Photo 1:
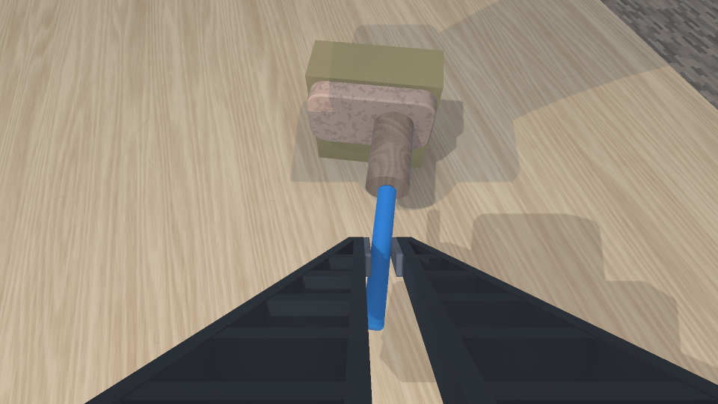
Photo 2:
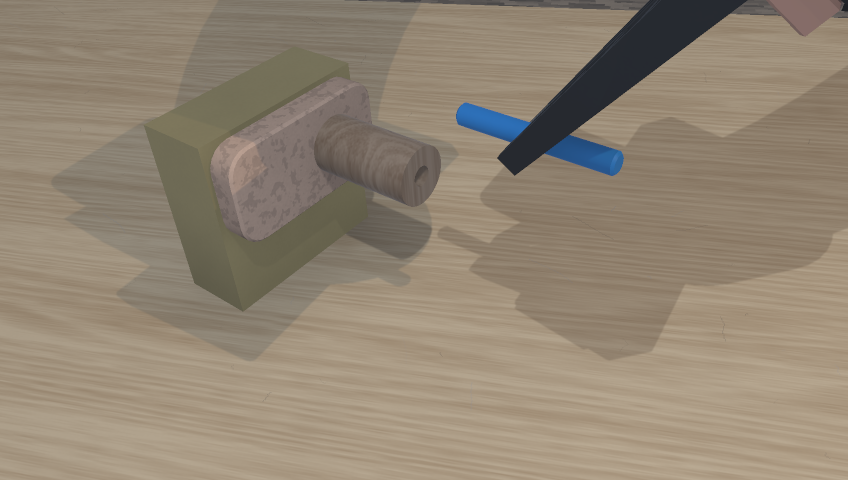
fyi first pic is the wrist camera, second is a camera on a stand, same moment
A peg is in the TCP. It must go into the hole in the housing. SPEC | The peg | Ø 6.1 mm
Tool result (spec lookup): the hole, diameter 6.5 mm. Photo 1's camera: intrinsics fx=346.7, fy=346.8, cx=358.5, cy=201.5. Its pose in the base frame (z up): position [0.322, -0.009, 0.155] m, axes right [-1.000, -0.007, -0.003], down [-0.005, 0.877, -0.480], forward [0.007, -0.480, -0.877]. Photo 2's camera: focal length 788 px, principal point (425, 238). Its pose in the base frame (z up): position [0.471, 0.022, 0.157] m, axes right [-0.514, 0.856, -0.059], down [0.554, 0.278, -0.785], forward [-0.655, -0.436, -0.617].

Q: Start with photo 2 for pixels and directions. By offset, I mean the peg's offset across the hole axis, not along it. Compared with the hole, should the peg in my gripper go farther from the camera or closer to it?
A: It should go farther from the camera.
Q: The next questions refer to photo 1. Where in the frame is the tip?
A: (387, 188)
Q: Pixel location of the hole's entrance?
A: (387, 188)
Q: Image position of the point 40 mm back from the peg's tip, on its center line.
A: (374, 310)
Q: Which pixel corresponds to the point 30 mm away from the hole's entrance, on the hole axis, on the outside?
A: (380, 256)
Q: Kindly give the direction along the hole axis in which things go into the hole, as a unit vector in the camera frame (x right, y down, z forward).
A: [0.13, -0.87, 0.48]
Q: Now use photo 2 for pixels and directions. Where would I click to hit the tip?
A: (461, 113)
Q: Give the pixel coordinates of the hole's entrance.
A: (421, 176)
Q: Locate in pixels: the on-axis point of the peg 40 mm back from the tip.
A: (599, 158)
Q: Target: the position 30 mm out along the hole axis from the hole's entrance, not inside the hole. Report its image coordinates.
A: (508, 209)
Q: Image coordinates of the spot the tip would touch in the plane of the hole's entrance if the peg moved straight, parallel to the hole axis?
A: (414, 98)
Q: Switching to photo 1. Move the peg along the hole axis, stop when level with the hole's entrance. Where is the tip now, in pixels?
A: (391, 151)
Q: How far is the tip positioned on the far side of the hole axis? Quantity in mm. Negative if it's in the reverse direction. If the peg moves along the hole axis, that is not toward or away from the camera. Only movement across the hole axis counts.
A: -25.5
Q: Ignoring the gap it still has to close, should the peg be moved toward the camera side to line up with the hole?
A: No
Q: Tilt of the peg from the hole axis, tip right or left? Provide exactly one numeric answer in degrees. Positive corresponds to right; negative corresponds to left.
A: 0.2
